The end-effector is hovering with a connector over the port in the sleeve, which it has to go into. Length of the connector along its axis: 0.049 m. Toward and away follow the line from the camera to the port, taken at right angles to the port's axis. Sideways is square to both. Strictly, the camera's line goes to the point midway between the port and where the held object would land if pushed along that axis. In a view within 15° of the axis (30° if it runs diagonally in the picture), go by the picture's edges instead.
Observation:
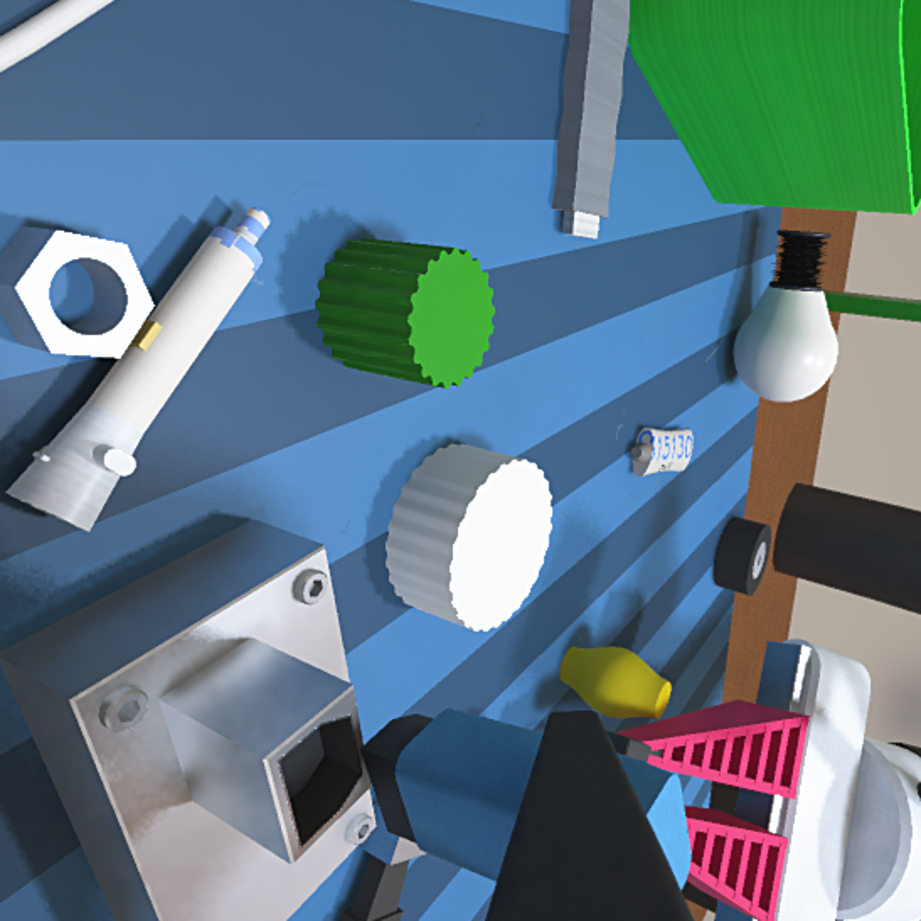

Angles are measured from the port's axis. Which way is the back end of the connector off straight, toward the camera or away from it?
Toward the camera, by 10°.
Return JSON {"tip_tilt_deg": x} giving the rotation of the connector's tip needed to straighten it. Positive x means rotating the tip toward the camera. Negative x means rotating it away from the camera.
{"tip_tilt_deg": 10}
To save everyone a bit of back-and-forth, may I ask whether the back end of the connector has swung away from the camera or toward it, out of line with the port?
Toward
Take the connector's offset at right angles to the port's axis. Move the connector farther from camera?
No
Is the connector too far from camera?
Yes
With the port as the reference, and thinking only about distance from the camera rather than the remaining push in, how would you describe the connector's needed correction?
Closer to the camera
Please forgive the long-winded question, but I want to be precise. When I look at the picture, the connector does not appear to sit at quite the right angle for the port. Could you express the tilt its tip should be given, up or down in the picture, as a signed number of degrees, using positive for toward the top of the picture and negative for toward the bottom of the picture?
+6°
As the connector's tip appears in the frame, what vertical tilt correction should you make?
Tip tilted up
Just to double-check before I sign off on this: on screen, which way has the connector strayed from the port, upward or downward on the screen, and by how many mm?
Upward, 6.3 mm
